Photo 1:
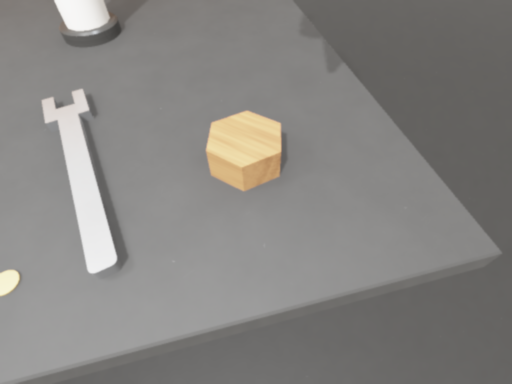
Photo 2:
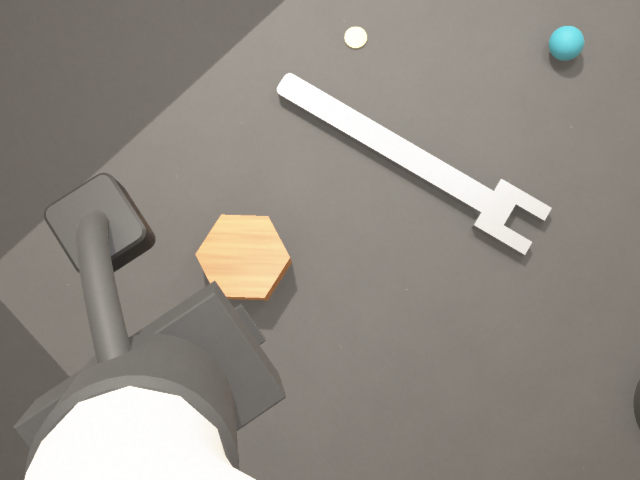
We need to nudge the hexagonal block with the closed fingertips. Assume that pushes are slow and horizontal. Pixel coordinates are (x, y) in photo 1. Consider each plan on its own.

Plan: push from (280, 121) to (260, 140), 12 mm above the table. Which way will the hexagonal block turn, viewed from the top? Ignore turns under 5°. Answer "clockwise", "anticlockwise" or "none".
none

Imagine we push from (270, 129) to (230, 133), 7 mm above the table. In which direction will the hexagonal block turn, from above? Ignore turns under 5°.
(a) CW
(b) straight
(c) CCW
c

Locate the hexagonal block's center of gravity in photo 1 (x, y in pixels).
(245, 149)

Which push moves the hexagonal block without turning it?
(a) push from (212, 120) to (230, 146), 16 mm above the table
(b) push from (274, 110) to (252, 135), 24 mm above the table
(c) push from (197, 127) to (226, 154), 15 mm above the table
(b)

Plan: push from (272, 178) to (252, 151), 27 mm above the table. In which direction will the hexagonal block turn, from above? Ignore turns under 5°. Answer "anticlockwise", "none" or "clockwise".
none

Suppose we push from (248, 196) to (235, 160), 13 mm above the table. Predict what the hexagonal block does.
It slides, and turns clockwise by about 20° (seen from above).

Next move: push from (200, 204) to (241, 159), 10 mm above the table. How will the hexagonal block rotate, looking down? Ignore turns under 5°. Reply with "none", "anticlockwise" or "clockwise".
none
